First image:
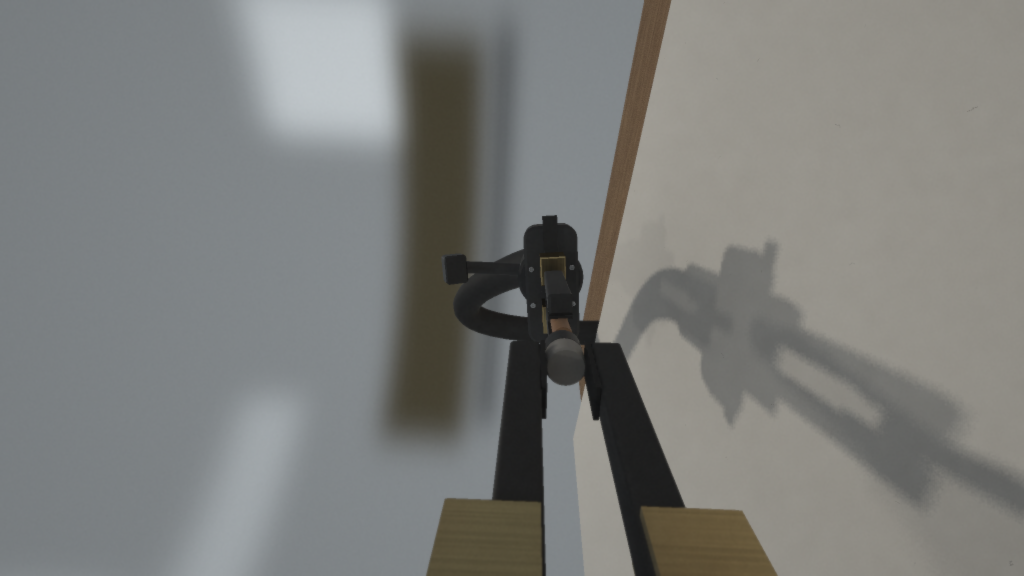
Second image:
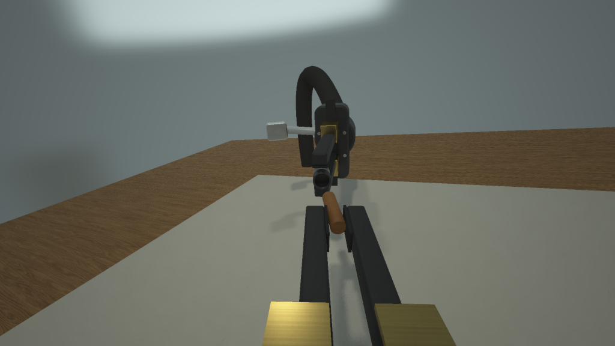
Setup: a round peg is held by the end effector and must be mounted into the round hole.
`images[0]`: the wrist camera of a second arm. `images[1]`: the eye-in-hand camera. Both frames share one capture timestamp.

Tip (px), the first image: (563, 337)
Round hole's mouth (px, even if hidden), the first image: (562, 346)
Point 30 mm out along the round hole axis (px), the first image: (558, 327)
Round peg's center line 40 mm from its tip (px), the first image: (559, 322)
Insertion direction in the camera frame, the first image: [-0.05, 0.22, -0.97]
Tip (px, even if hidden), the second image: (328, 196)
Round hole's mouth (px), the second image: (322, 181)
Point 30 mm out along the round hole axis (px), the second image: (322, 195)
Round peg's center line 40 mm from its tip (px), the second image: (337, 223)
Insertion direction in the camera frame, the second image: [0.03, -0.37, 0.93]
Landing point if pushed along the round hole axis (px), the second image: (327, 183)
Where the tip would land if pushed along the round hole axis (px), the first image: (567, 356)

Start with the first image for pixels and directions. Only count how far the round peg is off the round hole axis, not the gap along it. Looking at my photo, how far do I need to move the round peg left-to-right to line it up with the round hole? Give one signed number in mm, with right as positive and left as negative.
-1.7 mm

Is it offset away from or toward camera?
Away

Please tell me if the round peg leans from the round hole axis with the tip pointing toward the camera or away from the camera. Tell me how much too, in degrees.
Toward, 5.5°

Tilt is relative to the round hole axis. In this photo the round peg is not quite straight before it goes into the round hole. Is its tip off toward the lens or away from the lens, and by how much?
Toward the lens, 5.5°

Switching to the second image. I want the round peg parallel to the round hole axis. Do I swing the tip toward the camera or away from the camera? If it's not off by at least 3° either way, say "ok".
ok
